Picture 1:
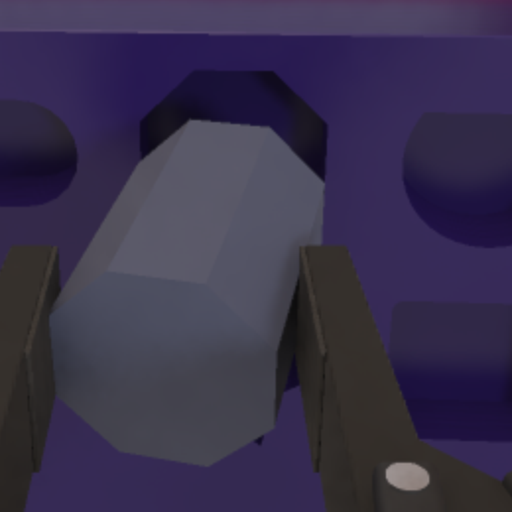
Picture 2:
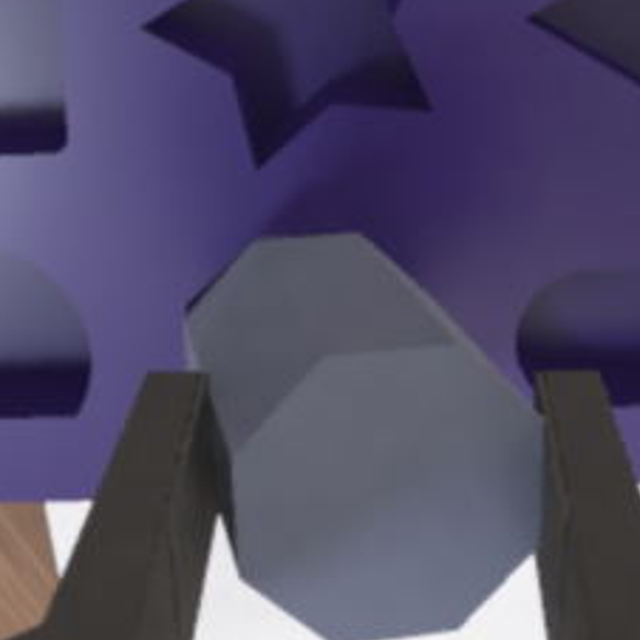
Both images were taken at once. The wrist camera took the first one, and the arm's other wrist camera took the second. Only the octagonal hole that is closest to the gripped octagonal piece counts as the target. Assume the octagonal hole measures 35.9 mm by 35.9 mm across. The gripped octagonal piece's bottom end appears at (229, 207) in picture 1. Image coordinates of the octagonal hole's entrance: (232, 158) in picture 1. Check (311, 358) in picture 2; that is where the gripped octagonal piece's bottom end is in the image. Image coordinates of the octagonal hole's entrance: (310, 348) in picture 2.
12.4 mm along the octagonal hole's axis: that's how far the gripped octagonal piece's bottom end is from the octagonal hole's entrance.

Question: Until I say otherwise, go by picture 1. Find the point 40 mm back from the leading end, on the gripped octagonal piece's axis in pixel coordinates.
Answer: (173, 340)
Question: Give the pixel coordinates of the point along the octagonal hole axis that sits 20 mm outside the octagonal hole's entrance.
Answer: (229, 204)
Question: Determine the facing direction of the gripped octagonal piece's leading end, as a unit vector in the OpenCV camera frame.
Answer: [0.24, -0.50, 0.83]
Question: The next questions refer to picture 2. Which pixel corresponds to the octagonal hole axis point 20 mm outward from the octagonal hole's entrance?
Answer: (311, 409)
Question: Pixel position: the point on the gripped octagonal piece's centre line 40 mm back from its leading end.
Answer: (377, 473)
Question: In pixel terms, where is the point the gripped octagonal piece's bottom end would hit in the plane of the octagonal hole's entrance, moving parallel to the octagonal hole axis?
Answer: (310, 322)
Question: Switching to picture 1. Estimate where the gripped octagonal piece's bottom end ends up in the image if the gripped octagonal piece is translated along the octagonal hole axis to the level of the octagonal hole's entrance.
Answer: (231, 178)
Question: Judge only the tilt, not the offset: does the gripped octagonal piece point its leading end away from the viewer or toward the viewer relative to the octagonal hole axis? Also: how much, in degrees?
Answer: Toward, 6°
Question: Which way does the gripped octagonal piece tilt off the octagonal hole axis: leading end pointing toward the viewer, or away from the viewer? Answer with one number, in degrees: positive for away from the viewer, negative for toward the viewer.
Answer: -6
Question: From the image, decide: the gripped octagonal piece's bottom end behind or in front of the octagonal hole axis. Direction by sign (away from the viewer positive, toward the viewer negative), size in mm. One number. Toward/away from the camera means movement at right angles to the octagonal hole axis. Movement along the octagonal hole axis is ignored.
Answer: 4
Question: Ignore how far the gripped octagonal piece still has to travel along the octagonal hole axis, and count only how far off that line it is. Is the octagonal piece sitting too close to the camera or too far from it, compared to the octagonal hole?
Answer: Too far
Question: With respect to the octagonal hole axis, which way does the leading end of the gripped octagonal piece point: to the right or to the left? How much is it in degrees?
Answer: Right, 10°
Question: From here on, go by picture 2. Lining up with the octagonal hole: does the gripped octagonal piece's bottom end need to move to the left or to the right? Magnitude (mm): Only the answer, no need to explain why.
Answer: 0 mm
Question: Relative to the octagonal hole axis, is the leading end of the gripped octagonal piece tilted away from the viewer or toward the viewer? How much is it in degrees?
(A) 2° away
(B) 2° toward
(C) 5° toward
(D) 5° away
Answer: D
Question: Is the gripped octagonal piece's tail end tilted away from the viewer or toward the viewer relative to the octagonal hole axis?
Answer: Toward
